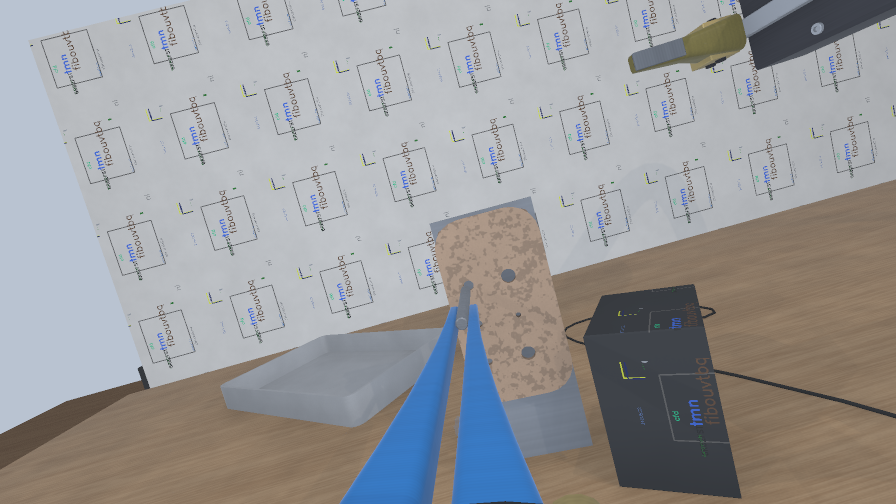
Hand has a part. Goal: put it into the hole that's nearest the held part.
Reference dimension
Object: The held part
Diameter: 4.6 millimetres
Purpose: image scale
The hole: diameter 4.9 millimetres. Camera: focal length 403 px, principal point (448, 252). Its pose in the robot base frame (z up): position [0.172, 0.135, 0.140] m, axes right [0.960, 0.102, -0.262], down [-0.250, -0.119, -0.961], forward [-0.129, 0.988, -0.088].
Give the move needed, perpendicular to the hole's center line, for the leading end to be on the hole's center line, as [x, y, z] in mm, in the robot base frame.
[1.2, 0.0, 0.5]
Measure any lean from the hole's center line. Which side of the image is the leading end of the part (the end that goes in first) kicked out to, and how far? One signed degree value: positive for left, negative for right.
2°
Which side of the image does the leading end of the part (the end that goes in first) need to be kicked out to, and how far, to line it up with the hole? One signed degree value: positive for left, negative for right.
-2°
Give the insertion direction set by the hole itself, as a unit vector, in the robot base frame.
[0.00, 1.00, 0.00]
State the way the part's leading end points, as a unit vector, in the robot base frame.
[-0.02, 1.00, 0.05]
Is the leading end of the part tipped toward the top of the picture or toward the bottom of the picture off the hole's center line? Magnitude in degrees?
up, 2 degrees
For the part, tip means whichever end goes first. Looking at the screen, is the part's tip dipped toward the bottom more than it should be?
No
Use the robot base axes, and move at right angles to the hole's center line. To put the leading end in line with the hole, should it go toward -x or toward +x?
+x
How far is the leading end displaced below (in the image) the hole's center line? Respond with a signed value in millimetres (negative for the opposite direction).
0.8
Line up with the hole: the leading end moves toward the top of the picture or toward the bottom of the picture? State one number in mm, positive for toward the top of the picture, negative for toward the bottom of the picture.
0.8
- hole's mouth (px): (468, 285)
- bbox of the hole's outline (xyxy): [463, 280, 473, 290]
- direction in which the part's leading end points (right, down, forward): [0.07, -0.16, 0.98]
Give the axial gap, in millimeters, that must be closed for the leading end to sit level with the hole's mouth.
Unclear from nearly end-on: roughly 0 to 12 mm. A look from the side would settle it.
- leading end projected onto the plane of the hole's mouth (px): (466, 287)
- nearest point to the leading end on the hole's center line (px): (467, 288)
